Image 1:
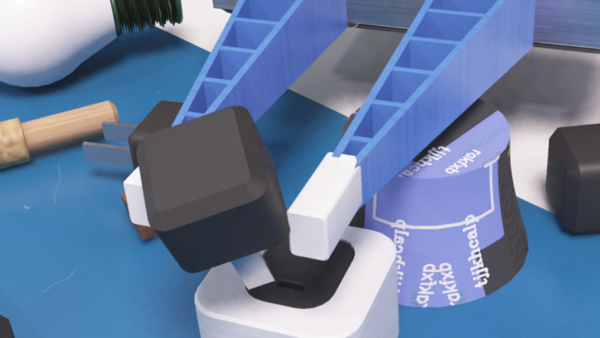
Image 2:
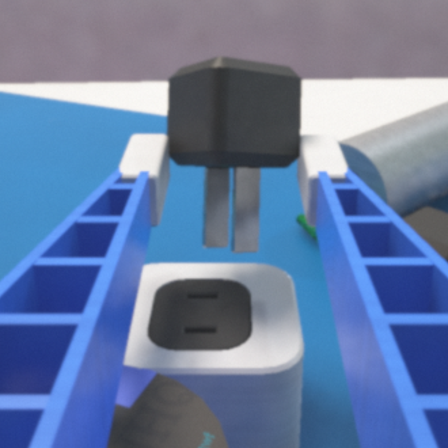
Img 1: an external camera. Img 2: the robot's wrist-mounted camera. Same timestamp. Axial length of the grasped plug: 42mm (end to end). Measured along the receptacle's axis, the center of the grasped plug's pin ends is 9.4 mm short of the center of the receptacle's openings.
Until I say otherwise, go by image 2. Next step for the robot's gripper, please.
Tilt the grasped plug's tail end 2° to the left and 24° nearer to the camera, pivoting on its tip. Twist it 32° clockwise, as seen from its tail end. Move the grasped plug 6.4 mm to the left and 10.3 mm nearer to the camera. Then guide it straight in.
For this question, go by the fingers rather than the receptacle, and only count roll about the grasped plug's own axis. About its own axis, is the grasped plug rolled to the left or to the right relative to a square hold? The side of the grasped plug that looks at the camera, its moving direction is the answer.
Right
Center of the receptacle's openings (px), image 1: (300, 267)
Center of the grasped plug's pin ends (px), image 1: (255, 259)
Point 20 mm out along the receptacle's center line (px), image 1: (294, 200)
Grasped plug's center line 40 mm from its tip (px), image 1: (198, 163)
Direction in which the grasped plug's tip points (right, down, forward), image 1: [0.25, 0.54, 0.80]
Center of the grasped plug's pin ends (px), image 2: (229, 249)
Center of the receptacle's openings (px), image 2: (201, 311)
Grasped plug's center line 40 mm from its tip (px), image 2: (234, 75)
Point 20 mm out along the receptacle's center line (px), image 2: (199, 229)
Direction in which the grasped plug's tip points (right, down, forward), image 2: [-0.03, 1.00, -0.04]
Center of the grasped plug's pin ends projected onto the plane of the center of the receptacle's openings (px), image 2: (229, 285)
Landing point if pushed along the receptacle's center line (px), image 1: (259, 290)
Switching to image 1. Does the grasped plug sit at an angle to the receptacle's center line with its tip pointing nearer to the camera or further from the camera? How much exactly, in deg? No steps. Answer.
Further, 21°
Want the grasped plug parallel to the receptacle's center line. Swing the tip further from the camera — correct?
No
